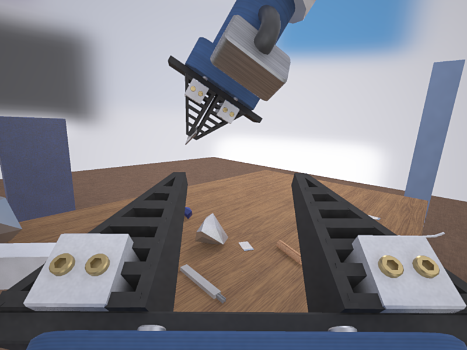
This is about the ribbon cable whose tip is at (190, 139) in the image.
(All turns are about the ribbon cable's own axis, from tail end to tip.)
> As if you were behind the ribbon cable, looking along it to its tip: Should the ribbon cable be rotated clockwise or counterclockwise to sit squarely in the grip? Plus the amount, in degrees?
12.3° clockwise

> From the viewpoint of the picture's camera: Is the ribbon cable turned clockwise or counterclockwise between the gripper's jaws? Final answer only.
clockwise

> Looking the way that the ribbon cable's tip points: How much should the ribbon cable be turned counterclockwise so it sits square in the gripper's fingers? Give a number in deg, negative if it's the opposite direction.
-12.3

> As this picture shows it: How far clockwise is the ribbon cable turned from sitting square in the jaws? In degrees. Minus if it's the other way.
12.3
